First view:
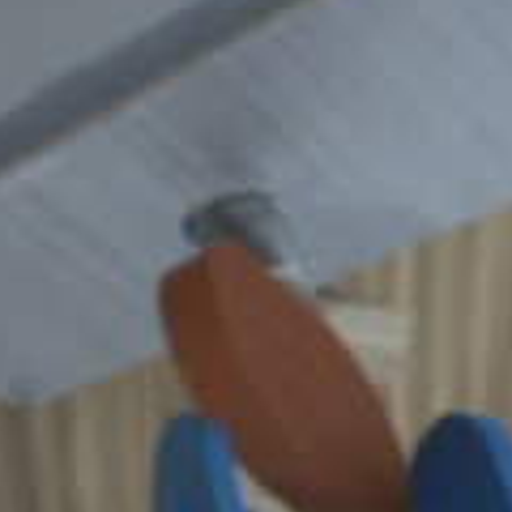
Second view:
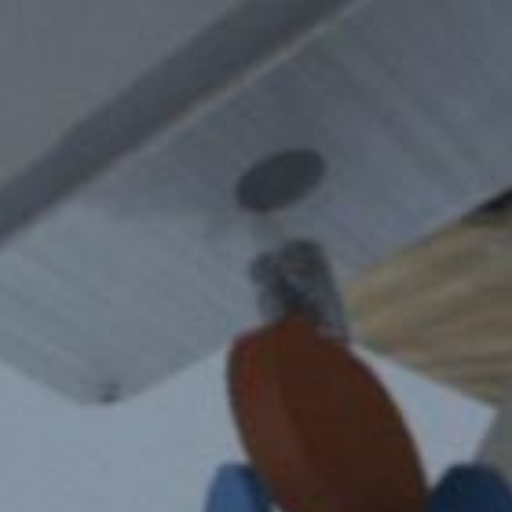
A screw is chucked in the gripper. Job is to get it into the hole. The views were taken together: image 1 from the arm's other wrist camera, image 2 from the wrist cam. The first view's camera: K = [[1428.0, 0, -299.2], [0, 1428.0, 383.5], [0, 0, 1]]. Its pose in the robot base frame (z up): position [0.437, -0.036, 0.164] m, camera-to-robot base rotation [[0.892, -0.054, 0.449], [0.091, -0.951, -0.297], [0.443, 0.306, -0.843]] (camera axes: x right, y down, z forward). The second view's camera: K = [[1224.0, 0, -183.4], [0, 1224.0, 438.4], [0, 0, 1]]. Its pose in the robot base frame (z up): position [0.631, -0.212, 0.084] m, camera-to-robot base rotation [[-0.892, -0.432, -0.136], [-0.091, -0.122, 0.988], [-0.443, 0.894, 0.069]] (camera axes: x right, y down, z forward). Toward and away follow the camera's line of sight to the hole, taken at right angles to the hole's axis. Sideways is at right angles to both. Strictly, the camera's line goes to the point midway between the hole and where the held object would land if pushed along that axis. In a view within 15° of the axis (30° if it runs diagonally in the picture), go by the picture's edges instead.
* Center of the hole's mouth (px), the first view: [228, 225]
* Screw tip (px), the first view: [239, 213]
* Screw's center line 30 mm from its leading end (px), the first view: [298, 422]
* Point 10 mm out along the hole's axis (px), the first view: [239, 292]
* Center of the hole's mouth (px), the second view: [281, 183]
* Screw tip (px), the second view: [286, 257]
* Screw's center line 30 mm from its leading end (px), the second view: [340, 470]
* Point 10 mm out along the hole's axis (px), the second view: [304, 243]
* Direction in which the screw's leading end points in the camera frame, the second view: [-0.04, -0.90, 0.44]
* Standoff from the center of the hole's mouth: 0.51 cm
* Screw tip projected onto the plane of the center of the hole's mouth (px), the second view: [275, 227]
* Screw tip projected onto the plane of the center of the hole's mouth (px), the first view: [233, 179]
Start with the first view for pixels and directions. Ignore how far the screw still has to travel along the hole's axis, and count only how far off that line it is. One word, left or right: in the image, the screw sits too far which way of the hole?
right
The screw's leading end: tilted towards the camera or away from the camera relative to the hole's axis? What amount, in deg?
Away, 5°
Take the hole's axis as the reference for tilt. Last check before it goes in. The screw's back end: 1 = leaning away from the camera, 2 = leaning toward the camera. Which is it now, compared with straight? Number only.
2
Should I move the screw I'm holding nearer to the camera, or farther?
I should move it farther.
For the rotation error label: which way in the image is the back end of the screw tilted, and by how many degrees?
Right, 4°
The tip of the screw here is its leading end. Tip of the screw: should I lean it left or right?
Right.
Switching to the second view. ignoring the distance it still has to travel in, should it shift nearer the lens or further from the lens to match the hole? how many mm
nearer the lens, 8.1 mm
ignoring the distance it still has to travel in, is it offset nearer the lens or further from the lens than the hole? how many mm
further from the lens, 8.1 mm
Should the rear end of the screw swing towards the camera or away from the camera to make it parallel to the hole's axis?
Towards
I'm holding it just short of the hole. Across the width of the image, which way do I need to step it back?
To the right.
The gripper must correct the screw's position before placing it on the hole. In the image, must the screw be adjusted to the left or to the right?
To the right
